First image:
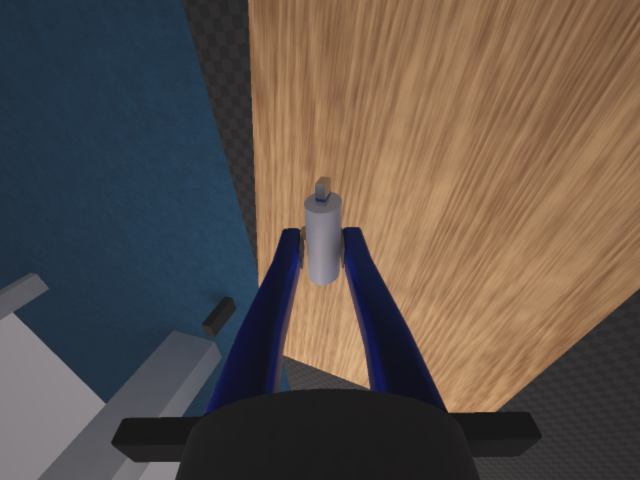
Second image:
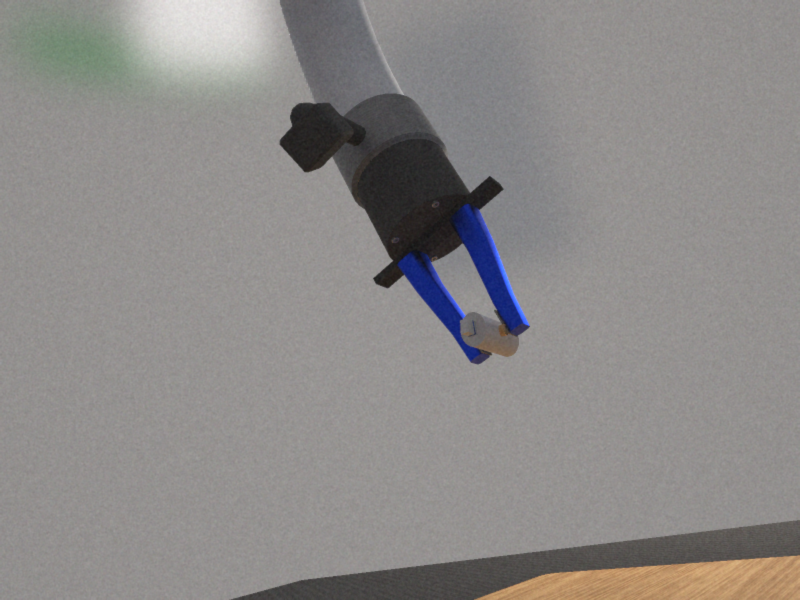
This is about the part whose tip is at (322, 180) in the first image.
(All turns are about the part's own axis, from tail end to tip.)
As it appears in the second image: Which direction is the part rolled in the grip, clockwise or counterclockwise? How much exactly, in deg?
Clockwise, 19°

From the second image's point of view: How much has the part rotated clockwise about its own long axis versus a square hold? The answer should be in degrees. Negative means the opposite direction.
19

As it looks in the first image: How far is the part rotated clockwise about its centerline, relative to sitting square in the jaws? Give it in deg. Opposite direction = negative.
19

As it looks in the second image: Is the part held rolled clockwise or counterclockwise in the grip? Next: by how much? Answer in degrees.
Clockwise, 19°

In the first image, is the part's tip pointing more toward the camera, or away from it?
Toward
